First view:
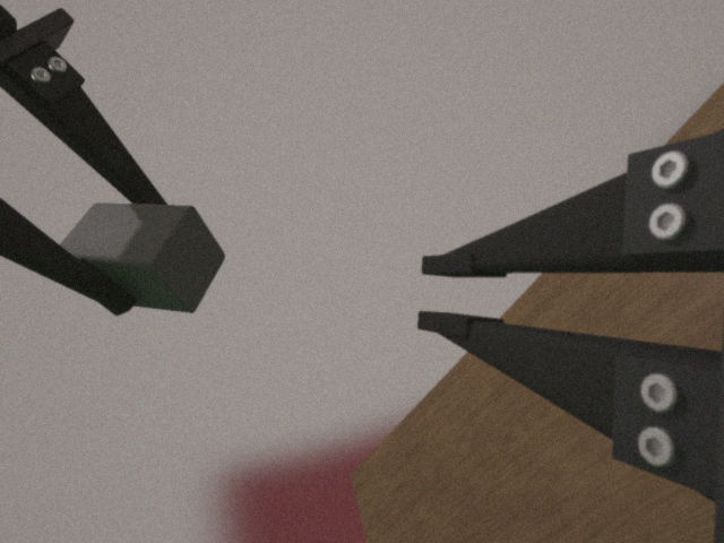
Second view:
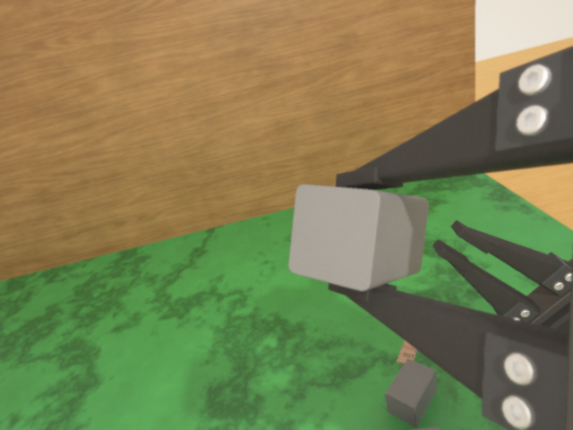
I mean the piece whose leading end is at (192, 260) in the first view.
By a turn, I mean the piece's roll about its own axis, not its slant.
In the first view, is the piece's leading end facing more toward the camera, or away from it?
Toward

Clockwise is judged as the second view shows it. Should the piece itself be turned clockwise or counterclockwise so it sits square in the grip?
Counterclockwise
